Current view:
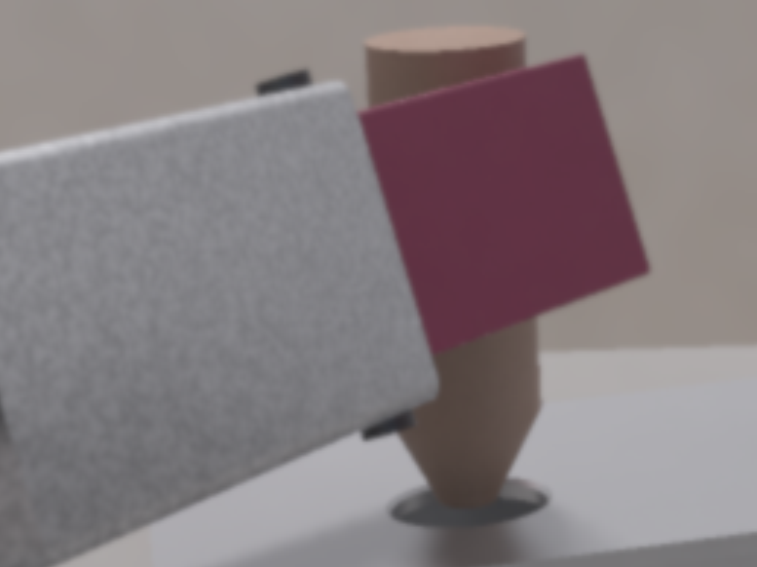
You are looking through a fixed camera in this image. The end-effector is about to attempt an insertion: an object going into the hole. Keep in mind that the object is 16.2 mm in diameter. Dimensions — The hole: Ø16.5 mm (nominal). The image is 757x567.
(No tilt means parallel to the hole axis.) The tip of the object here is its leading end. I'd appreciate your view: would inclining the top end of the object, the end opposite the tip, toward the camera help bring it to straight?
No

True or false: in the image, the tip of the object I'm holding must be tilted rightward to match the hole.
True

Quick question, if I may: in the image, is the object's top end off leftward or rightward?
It is off 2° rightward.

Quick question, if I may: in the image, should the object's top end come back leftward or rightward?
It should come back 2° leftward.
